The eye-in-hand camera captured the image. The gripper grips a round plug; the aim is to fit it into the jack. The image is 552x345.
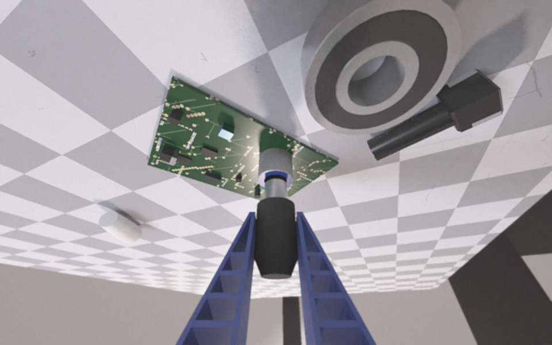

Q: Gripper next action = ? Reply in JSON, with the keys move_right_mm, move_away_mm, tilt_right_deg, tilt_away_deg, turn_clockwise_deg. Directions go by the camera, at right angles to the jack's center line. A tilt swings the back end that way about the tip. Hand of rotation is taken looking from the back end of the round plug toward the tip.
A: {"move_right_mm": -0.1, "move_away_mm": -0.1, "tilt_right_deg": 0, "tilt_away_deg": 0, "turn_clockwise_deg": 0}

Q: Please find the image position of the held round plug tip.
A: [275, 182]

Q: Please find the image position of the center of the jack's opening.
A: [275, 181]

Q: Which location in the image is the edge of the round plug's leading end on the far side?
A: [275, 186]

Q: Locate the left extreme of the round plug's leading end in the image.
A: [268, 182]

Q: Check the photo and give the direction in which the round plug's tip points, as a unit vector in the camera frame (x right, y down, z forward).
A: [0.00, -0.80, 0.59]

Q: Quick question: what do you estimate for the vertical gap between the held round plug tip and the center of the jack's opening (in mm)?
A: 0.8 mm

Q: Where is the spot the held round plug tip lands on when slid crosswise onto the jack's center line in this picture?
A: [275, 182]
